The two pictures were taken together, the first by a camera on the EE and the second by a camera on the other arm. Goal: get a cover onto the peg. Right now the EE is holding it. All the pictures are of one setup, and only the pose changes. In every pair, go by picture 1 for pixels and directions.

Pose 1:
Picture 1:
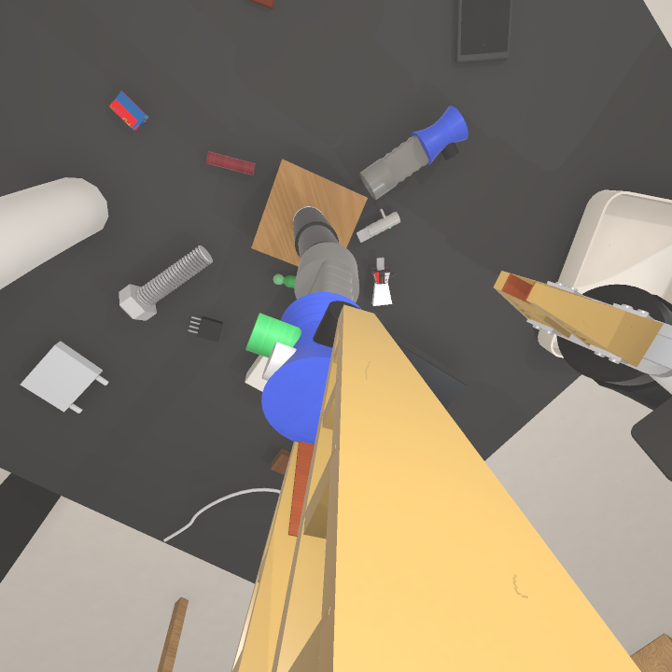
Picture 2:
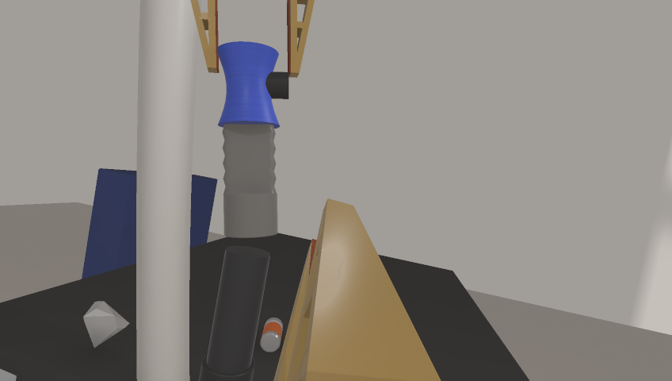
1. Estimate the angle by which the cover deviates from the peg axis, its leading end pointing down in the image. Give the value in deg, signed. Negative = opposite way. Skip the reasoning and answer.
-9

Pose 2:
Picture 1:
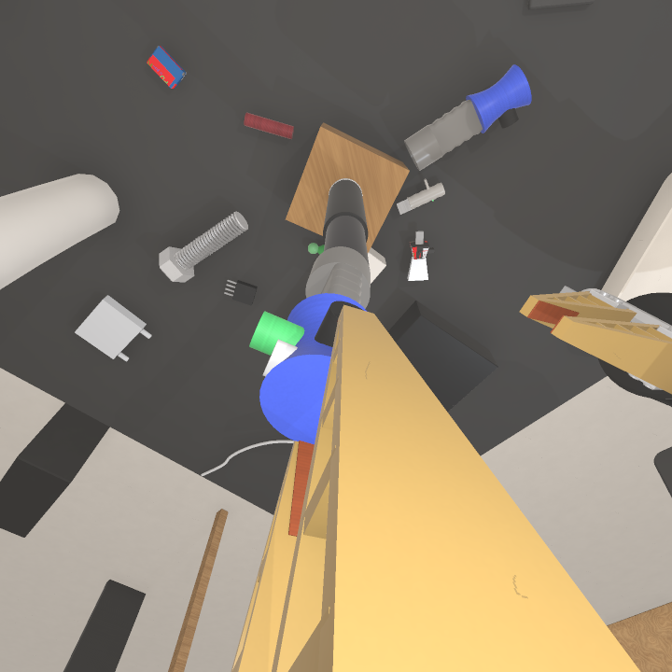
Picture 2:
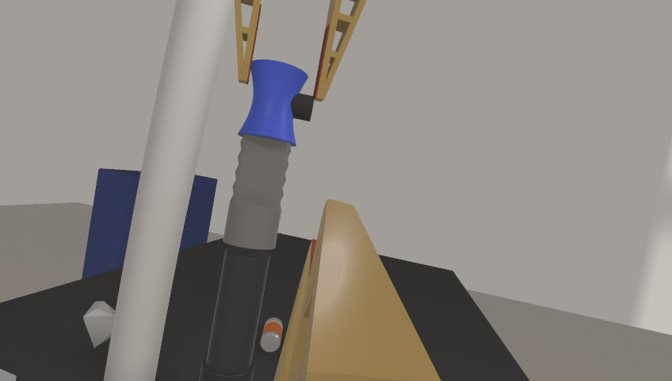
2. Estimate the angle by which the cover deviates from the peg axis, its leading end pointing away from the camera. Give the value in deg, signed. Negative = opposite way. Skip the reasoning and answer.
1

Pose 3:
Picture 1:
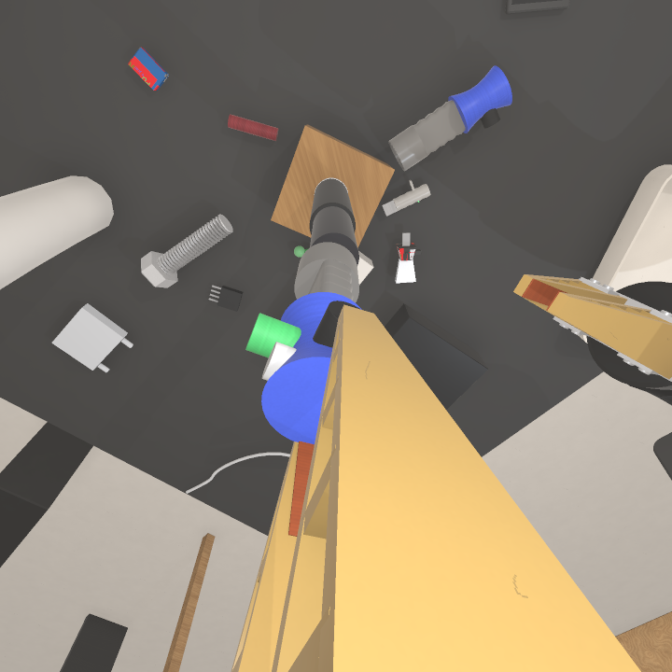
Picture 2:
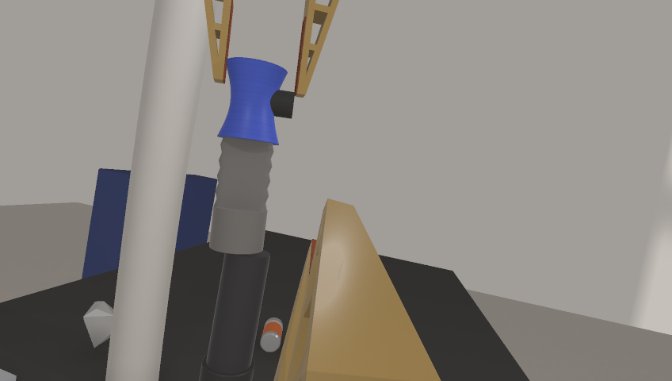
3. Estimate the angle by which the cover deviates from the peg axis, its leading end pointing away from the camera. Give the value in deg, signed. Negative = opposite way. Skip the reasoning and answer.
-3

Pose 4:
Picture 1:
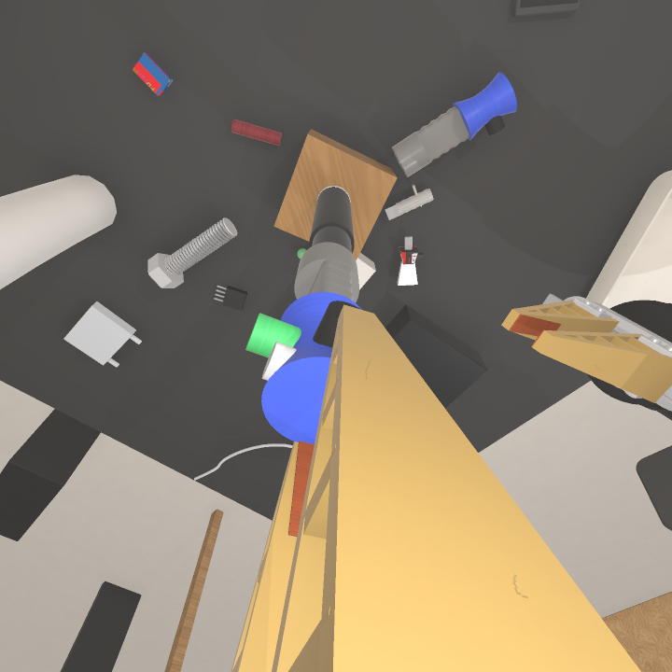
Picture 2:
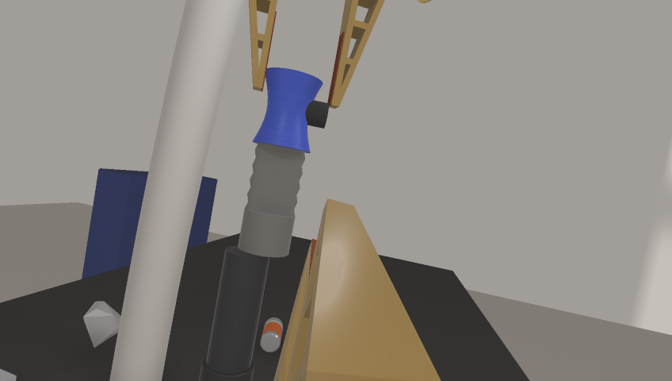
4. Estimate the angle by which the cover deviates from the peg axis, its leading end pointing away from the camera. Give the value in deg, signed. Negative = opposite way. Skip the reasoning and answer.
0
